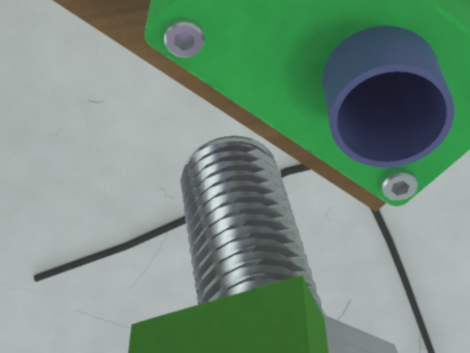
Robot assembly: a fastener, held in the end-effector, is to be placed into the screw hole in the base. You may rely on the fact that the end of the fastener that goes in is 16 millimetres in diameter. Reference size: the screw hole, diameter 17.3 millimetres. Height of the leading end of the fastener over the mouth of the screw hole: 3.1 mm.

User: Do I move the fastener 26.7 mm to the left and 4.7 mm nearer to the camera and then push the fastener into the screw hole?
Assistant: No. That move goes the wrong way. Tilt the fastener's back end 8° to the left, pivoting on its tip. Move the fastener 26.7 mm to the right and 4.7 mm nearer to the camera. Then push it straight in.
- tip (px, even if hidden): [229, 174]
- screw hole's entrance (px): [391, 118]
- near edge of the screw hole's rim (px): [389, 72]
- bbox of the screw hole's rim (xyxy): [337, 71, 446, 161]
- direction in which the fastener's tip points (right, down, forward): [-0.17, -0.52, 0.83]
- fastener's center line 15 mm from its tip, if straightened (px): [228, 239]
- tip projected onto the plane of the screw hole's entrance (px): [229, 162]
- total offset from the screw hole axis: 27.1 mm
